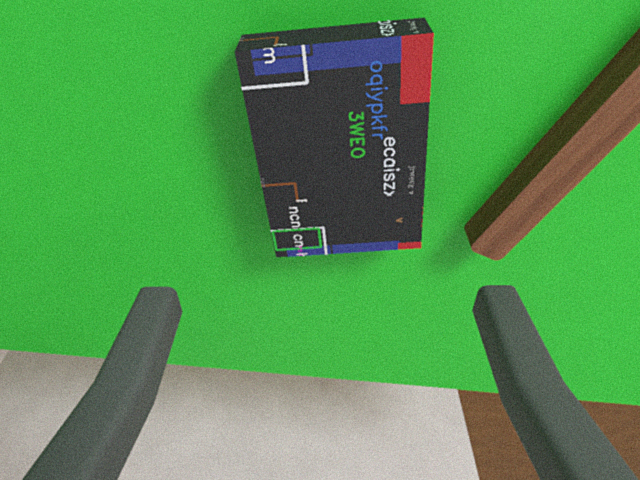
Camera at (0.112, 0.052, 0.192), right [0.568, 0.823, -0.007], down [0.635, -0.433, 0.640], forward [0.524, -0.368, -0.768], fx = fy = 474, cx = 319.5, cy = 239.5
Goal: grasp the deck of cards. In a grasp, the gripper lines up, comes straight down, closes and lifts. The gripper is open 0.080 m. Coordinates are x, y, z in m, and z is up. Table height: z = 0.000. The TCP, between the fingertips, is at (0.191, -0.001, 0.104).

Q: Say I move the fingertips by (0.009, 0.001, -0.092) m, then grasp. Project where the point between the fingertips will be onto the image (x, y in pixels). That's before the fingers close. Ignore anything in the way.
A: (339, 153)

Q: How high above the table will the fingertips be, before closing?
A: 0.012 m

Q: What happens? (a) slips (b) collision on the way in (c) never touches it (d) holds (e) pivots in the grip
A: d
